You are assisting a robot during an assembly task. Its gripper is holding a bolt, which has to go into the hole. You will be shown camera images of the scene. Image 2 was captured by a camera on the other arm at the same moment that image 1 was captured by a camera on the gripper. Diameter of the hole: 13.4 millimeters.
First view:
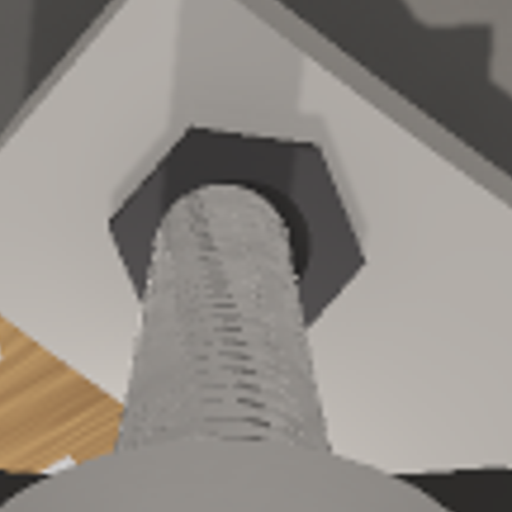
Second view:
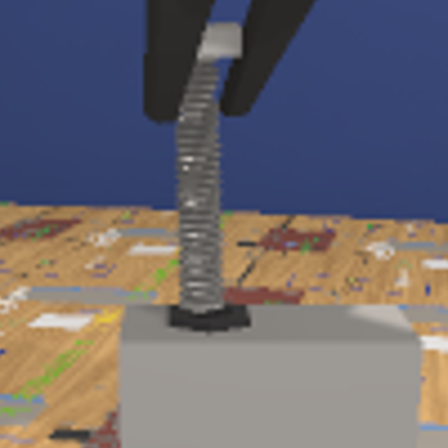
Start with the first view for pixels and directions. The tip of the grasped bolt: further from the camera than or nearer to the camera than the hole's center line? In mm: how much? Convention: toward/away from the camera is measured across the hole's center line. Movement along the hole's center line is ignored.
1 mm nearer

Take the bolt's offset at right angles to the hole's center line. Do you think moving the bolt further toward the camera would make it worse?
Yes
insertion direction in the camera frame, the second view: [-0.03, 0.96, 0.28]
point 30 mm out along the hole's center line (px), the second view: [209, 196]
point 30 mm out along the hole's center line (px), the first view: [257, 378]

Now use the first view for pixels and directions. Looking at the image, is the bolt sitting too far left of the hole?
Yes

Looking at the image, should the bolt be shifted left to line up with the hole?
No
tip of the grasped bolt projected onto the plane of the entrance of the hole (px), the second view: [201, 311]
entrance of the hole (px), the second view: [208, 311]
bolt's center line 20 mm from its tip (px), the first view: [222, 316]
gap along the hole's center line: 1 mm
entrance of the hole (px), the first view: [238, 247]
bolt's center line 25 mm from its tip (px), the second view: [199, 210]

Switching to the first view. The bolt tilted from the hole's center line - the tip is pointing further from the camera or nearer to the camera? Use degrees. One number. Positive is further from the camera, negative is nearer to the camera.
+1.4
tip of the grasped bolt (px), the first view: [222, 243]
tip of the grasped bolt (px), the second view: [201, 306]
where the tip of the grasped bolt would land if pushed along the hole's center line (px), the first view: [221, 238]
